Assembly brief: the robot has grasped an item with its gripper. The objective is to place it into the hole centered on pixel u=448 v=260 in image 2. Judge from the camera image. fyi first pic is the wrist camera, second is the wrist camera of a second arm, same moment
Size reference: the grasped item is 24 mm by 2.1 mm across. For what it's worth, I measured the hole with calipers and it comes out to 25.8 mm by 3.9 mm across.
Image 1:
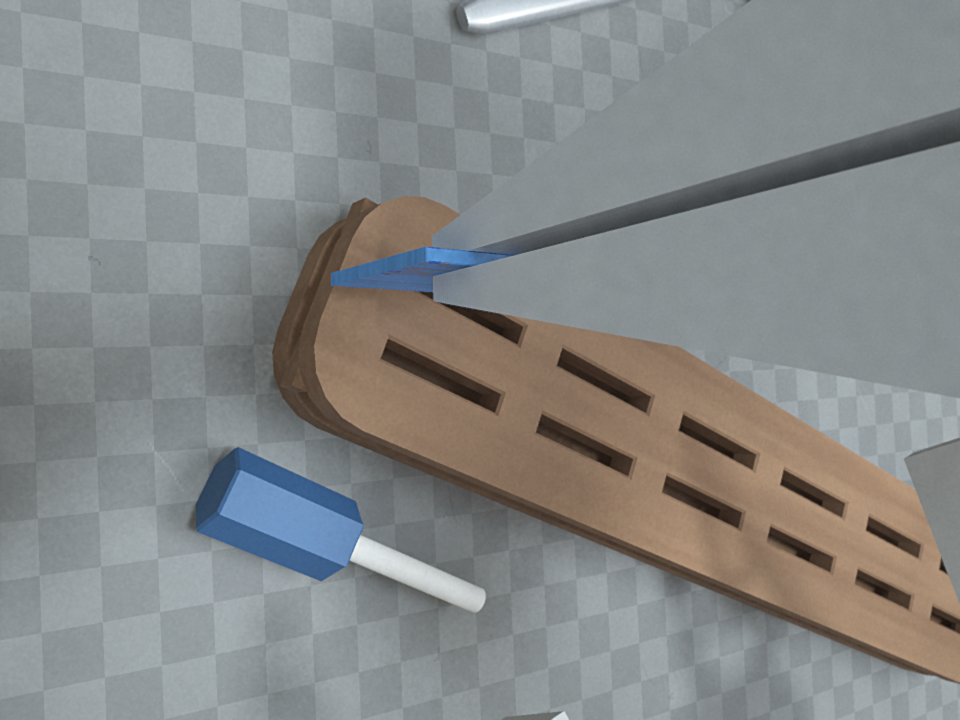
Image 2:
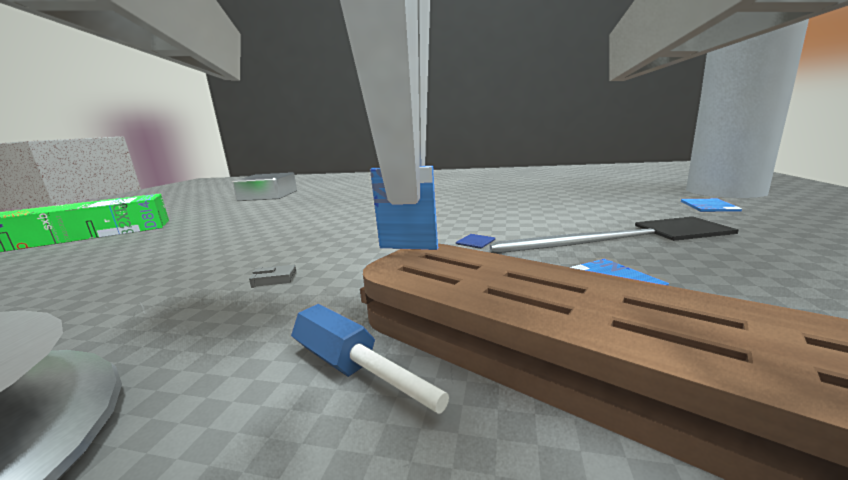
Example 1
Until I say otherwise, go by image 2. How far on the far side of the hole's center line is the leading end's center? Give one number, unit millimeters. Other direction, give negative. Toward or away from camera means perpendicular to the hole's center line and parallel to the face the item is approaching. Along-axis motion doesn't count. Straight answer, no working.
+7
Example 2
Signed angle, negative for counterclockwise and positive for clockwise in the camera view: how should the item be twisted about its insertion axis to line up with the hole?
23°
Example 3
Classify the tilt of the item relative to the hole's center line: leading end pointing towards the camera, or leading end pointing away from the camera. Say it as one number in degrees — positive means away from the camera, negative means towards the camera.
+1
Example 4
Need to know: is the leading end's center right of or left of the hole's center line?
left
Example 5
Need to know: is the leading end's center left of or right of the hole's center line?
left
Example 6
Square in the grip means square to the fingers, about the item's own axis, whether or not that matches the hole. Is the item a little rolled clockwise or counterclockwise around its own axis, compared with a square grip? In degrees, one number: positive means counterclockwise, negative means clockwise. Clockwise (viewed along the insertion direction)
-1
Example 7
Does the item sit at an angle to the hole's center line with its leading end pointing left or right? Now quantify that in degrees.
1° right
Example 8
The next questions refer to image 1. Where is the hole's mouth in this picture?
[469, 306]
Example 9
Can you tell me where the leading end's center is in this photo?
[396, 283]
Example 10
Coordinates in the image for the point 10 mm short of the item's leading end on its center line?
[424, 277]
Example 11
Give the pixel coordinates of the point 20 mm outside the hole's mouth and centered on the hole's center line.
[533, 295]
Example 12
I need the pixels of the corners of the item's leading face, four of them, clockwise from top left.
[330, 273], [456, 282], [456, 293], [330, 285]
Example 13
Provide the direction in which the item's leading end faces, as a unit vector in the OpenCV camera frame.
[-0.55, 0.03, 0.84]
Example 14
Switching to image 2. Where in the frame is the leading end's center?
[408, 248]
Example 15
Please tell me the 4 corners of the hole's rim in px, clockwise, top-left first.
[419, 256], [425, 253], [481, 265], [475, 269]
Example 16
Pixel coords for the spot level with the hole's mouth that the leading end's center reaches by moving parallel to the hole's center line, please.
[409, 256]
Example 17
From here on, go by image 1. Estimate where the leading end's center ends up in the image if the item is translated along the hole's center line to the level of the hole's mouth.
[387, 286]
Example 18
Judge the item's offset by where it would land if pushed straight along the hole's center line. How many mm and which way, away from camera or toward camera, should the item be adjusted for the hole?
16 mm away from the camera.
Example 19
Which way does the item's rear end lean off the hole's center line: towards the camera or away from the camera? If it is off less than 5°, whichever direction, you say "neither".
neither
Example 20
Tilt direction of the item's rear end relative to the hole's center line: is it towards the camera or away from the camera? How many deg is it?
1° towards
